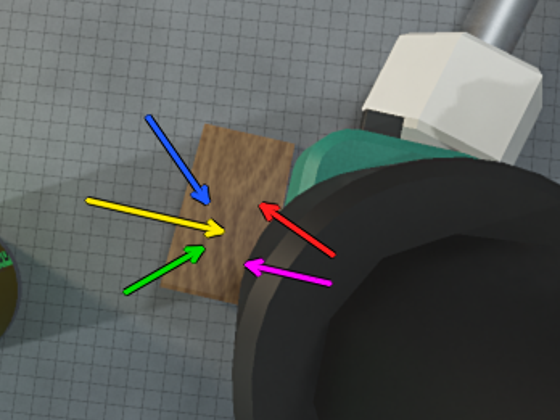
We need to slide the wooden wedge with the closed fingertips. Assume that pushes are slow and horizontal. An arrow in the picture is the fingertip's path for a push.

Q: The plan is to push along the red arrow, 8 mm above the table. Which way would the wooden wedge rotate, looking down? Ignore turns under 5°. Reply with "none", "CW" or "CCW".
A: CCW
